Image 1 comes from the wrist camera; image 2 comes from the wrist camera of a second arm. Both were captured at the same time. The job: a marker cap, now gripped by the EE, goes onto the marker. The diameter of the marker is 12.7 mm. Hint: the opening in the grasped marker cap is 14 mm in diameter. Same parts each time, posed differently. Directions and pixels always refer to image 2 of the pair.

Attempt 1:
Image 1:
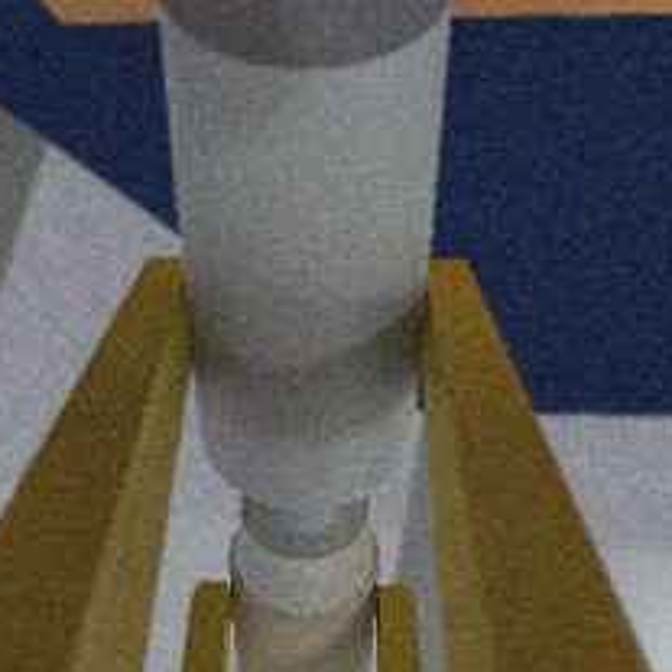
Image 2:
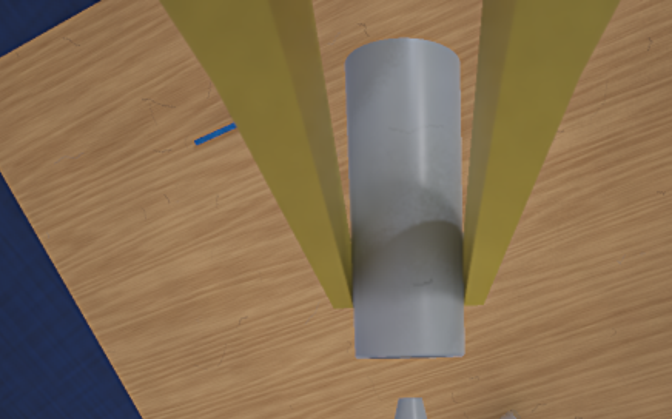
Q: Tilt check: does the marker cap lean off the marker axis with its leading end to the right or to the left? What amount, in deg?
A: 0°

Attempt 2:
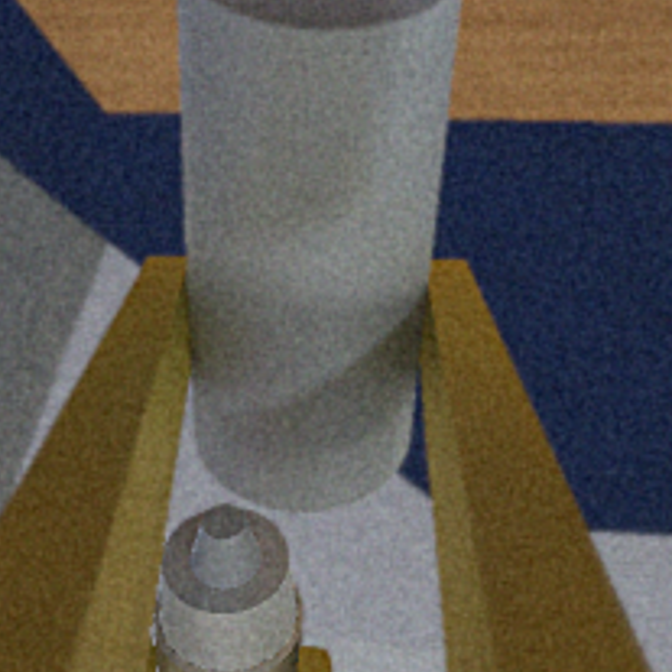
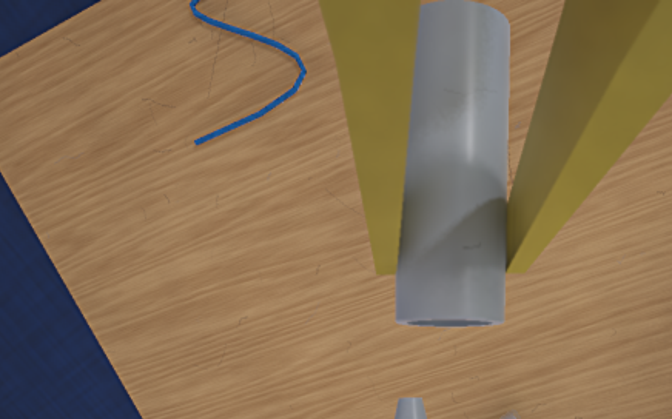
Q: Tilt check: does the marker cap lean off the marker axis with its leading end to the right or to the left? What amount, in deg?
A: 1° left
